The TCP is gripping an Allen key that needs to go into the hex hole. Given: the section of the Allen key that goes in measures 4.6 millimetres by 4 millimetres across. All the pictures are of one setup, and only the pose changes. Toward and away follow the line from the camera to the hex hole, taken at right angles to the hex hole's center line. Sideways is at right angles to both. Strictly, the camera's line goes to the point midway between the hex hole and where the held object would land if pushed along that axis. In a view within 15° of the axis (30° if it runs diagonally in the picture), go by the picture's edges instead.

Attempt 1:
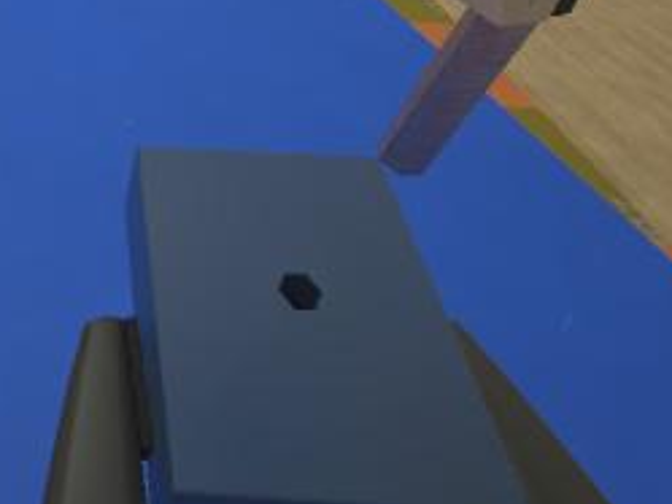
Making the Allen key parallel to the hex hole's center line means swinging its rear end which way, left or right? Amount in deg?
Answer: left, 2 degrees
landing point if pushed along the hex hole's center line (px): (312,297)

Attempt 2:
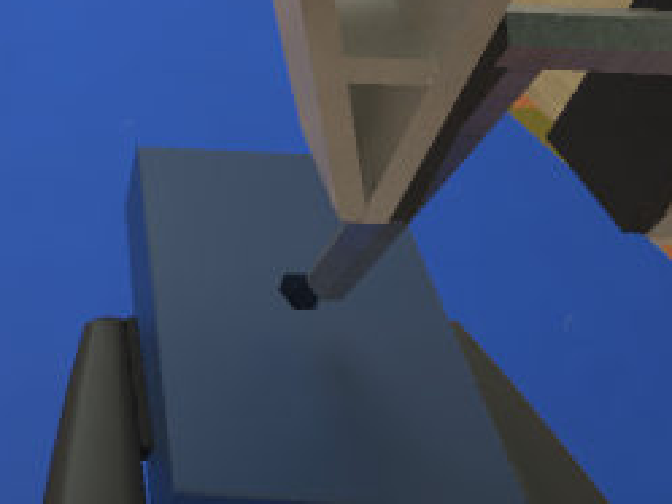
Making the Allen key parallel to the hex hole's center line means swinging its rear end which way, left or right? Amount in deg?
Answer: left, 3 degrees
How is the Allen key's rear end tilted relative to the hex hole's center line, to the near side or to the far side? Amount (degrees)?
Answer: near side, 3 degrees
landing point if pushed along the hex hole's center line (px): (302,319)

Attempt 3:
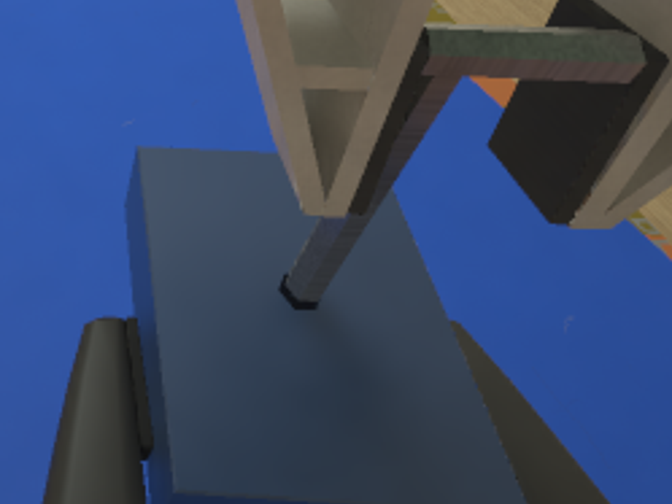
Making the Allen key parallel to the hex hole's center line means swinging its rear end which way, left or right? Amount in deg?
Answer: 0 degrees
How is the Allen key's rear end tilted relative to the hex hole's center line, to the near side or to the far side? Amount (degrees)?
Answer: 0 degrees
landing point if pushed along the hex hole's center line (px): (300,291)

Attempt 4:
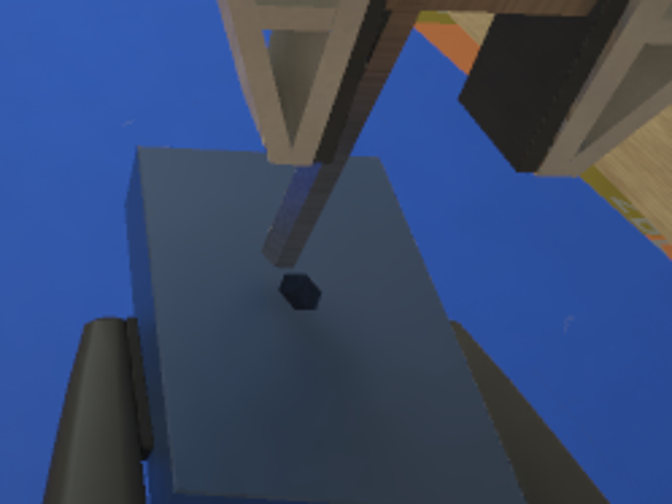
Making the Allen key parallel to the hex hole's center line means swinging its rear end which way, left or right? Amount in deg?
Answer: right, 1 degree
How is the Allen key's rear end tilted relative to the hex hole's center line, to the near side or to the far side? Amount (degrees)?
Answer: far side, 2 degrees
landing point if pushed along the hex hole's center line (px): (268,274)

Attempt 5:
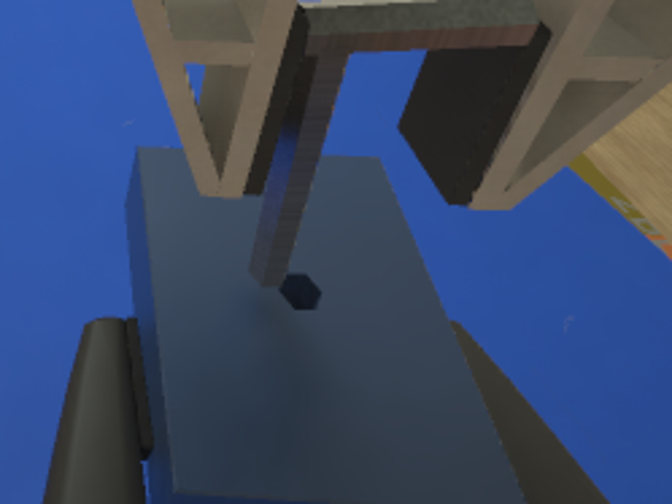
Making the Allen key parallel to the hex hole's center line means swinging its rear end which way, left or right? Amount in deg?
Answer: right, 5 degrees
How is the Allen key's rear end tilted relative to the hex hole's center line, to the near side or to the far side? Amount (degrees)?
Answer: near side, 5 degrees
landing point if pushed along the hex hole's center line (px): (259,287)

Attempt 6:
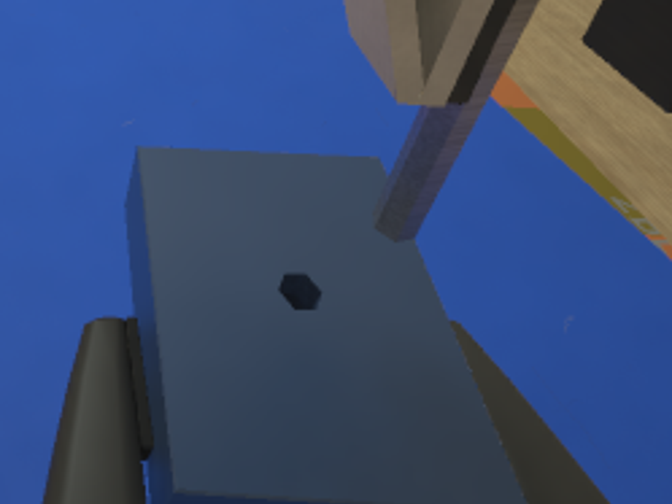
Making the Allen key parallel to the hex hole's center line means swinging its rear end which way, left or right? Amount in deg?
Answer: right, 5 degrees
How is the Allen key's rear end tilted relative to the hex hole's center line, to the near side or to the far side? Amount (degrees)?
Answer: far side, 2 degrees
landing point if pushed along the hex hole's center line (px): (347,292)

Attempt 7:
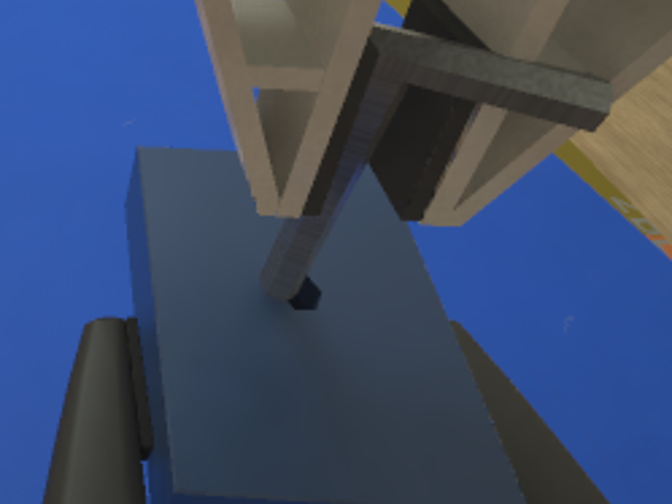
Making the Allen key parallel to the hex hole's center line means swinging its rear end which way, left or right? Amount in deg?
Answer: right, 1 degree
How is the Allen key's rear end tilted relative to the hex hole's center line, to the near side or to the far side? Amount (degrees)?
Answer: near side, 1 degree
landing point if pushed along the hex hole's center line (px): (275,289)

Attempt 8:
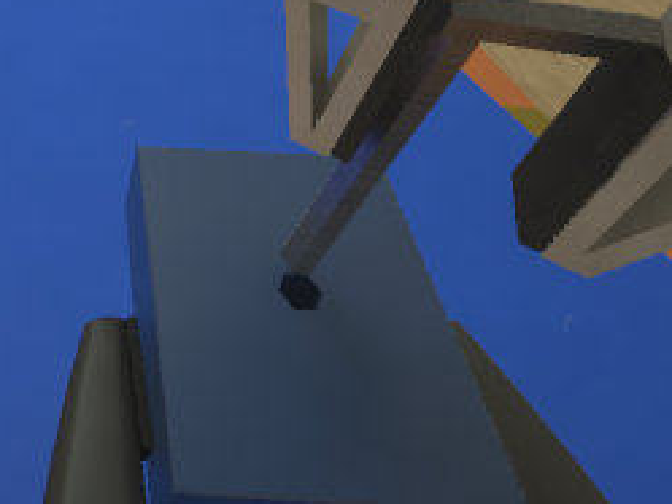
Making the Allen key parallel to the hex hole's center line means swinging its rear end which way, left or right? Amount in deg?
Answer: left, 3 degrees
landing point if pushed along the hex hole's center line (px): (291,269)
